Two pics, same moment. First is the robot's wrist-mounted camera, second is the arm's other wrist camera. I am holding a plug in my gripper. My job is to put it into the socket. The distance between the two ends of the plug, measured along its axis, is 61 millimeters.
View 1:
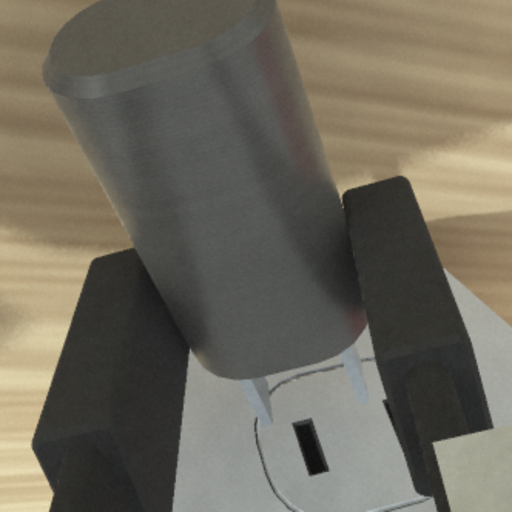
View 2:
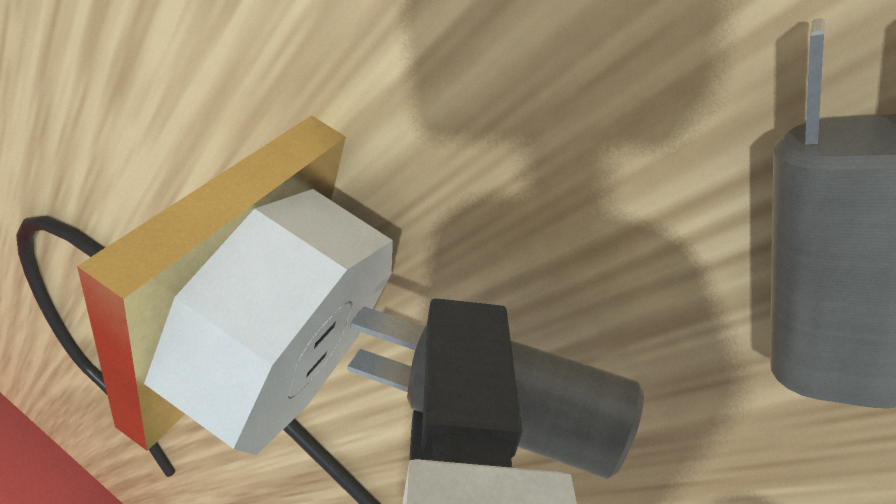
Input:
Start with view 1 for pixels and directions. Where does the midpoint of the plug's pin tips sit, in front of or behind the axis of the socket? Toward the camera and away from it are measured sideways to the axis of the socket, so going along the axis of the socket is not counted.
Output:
Behind

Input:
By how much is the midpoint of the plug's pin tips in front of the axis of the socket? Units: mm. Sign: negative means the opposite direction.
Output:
-1.9

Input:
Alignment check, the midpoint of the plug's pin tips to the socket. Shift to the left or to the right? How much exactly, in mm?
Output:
6.2 mm right

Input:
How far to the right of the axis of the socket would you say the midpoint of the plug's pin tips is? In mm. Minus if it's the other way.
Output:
-6.2

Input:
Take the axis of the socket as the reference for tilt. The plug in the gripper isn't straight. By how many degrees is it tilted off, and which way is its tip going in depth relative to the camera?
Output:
1.8°, tip toward the camera

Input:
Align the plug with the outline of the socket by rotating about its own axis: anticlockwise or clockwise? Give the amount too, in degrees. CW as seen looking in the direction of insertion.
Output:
9.2 degrees anticlockwise

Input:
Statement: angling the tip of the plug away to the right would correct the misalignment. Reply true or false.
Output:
false
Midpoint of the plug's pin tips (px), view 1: (312, 394)
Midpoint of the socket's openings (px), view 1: (356, 434)
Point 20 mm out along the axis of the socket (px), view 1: (368, 353)
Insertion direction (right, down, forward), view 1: [0.03, 0.71, 0.70]
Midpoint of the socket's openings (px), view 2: (320, 350)
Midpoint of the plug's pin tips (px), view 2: (354, 338)
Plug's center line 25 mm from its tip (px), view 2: (460, 375)
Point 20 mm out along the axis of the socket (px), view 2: (394, 400)
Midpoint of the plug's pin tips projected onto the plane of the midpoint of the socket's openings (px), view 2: (335, 325)
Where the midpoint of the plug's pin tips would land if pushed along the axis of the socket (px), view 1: (311, 414)
